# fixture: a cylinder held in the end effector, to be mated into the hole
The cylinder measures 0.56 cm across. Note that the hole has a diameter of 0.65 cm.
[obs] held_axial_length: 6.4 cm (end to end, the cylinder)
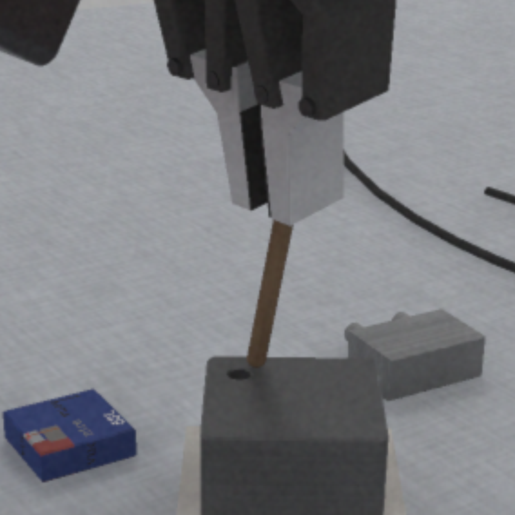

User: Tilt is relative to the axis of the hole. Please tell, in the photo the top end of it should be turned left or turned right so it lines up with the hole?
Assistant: left
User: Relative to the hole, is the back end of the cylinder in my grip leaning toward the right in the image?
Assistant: Yes
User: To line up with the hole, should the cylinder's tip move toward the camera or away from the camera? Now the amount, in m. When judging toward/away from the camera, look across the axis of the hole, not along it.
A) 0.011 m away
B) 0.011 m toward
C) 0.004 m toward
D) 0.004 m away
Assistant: C
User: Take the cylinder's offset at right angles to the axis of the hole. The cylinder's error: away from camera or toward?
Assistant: Away from the camera.
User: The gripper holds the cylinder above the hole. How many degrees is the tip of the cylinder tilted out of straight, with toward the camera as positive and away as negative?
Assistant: -2°
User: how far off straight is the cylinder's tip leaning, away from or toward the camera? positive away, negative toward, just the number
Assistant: +2°
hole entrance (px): (239, 373)
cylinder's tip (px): (255, 366)
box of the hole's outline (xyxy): [227, 368, 251, 379]
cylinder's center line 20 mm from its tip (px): (267, 304)
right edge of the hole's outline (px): (251, 373)
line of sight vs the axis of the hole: 63°
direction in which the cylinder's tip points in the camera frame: [-0.20, 0.88, 0.44]
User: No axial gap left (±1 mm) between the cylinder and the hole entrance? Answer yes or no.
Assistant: yes
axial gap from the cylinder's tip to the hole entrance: 0.000 m
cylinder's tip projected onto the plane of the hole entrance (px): (255, 367)
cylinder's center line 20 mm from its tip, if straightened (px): (255, 301)
